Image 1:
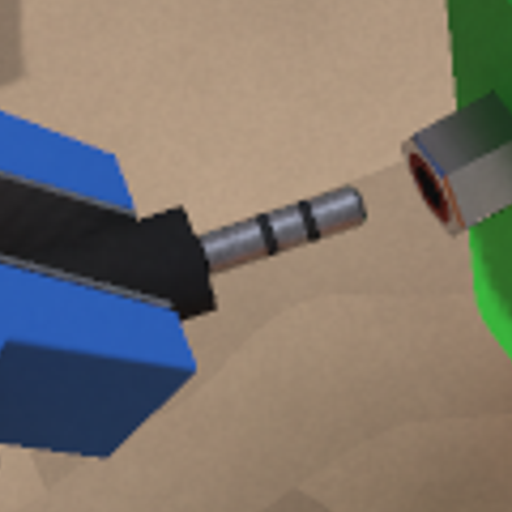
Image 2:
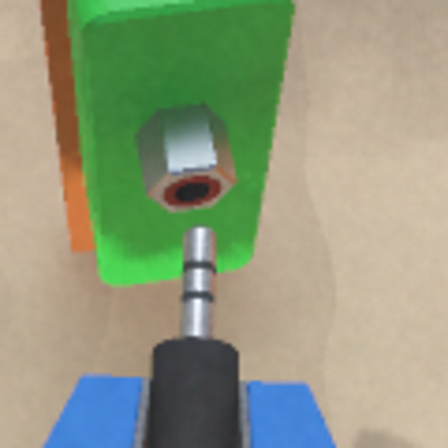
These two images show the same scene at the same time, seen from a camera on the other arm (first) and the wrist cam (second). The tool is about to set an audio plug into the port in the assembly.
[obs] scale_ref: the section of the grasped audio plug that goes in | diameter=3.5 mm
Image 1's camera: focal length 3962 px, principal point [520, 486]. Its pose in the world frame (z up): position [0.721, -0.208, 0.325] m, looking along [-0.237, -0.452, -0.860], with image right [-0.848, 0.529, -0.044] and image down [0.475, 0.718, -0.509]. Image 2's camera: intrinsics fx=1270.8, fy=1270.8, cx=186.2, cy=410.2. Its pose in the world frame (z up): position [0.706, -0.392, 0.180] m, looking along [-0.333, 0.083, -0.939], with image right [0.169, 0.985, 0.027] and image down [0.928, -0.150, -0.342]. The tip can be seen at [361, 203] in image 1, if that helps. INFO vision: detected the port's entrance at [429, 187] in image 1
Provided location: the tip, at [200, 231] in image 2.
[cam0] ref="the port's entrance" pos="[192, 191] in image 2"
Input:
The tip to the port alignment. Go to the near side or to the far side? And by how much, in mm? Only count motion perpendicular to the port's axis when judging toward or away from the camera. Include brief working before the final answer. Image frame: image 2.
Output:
Image 2: tip at [200, 231], port at [192, 191]
Image 1: tip at [361, 203], port at [429, 187]
Let g be the gap along the axis, d the offset away from image 2's camera, and s the offset to the right in image 2
s ≈ 0.0 mm
In image 2 it looks 4.2 mm out along the axis: 0.87 g + 0.49 d = 4.2
In image 1 it looks -1.5 mm across the axis (down is positive): 0.64 d + 0.77 s = -1.5
Solving: g = 6.1 mm, d = -2.3 mm
Answer: 2.3 mm to the far side
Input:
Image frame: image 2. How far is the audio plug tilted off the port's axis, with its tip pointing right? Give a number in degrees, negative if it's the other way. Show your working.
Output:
Tip at [200, 231]
20 mm back along its center line: [193, 408]
If it were straight, that would be at [234, 405]
The difference has a component of 40.7 px left
At about 9.92 px/mm, that's 40.7 / 9.92 = 4.1 mm
Its rear end leans asin(4.1 / 20) = 12° that way, so its tip points right
Answer: 12
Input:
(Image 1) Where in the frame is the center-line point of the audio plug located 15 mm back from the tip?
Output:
[187, 261]
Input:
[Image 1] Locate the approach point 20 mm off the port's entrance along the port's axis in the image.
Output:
[219, 300]
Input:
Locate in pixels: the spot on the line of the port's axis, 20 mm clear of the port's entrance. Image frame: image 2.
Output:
[224, 358]
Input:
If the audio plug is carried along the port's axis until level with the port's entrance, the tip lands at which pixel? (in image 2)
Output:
[190, 180]
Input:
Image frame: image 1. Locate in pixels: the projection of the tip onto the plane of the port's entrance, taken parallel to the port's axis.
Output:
[426, 168]
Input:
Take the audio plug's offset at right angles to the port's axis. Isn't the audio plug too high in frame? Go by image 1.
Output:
Yes
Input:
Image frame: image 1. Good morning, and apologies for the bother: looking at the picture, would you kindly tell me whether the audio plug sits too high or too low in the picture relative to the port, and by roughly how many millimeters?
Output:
Too high, by 1.5 mm
